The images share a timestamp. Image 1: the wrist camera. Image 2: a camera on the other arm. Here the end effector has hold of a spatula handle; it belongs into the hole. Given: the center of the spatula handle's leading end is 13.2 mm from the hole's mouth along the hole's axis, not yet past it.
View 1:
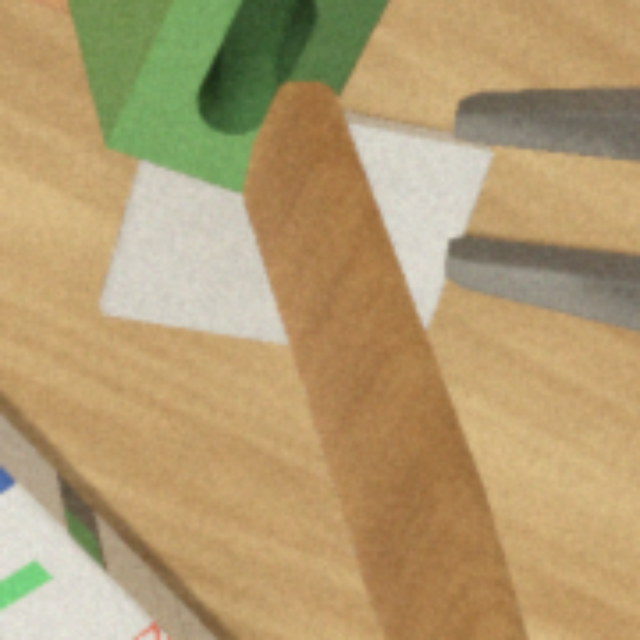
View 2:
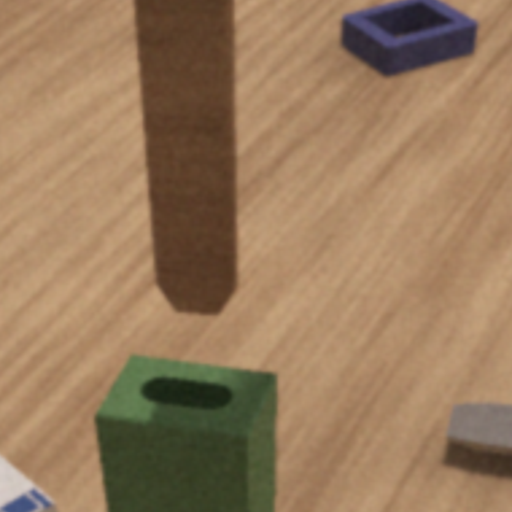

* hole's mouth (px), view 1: (256, 58)
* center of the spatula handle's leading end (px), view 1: (280, 121)
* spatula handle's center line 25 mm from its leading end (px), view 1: (347, 317)
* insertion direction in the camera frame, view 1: [-0.24, -0.71, 0.66]
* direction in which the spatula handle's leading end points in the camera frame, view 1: [-0.24, -0.71, 0.66]
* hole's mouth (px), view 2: (186, 392)
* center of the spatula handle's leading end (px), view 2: (197, 309)
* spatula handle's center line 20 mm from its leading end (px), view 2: (191, 167)
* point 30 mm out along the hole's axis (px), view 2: (174, 196)
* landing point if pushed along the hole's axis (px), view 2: (201, 388)
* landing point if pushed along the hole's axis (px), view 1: (249, 31)

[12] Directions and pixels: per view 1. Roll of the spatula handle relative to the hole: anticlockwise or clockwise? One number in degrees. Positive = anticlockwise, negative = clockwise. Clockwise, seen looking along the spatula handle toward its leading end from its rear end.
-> 1

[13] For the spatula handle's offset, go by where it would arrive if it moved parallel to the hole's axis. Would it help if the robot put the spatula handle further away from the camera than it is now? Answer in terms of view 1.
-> Yes

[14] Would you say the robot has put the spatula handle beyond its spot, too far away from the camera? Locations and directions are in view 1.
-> No

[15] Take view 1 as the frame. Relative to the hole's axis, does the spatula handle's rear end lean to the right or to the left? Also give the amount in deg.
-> 0 deg
